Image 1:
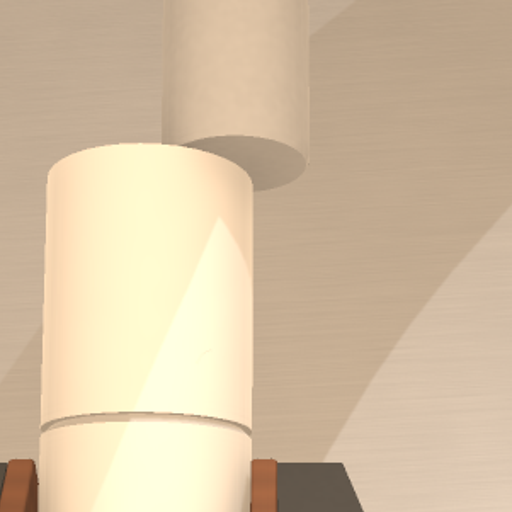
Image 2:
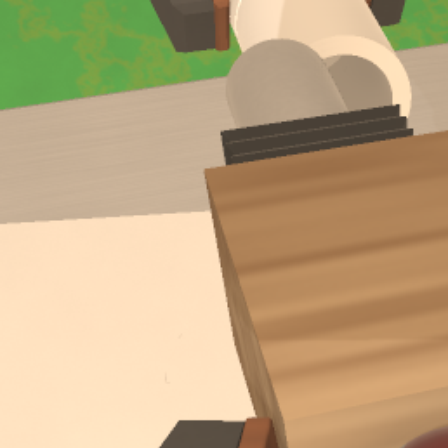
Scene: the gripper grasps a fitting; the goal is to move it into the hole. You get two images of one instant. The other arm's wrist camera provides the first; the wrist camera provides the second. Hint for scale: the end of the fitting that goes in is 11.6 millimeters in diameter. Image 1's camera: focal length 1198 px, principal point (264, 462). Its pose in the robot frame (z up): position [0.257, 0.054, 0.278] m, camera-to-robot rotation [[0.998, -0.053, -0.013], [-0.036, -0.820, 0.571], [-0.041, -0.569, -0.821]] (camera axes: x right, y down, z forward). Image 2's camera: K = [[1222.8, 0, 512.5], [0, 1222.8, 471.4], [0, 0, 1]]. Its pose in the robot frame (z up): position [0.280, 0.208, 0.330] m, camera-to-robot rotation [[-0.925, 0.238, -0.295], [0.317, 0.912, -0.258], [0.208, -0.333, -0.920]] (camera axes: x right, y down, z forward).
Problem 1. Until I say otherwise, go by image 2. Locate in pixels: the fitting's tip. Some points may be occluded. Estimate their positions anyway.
(277, 86)
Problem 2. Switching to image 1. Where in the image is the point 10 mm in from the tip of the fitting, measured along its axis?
(235, 46)
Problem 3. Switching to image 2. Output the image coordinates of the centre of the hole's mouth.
(341, 104)
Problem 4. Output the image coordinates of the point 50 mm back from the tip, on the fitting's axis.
(402, 378)
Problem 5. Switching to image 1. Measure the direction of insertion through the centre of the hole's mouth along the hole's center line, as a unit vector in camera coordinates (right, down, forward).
[0.00, 0.99, -0.15]
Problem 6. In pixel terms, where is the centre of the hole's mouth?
(150, 185)
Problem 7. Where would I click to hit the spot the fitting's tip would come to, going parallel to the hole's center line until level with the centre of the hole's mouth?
(235, 168)
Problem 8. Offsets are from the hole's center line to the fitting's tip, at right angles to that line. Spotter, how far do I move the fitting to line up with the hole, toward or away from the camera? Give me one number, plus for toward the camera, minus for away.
-3.9 mm
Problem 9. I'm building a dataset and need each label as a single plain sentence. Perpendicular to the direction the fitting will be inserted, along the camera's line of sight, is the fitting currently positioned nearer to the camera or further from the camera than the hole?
It is positioned nearer to the camera.
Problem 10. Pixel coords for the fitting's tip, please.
(235, 165)
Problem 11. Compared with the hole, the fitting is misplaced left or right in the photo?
Right
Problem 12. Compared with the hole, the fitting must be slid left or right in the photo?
Left
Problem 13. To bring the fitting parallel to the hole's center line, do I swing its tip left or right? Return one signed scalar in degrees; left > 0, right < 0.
0
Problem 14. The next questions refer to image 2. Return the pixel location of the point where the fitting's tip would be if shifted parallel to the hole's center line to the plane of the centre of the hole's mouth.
(277, 85)
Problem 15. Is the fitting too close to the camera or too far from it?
Too close
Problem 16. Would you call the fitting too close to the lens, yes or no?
Yes
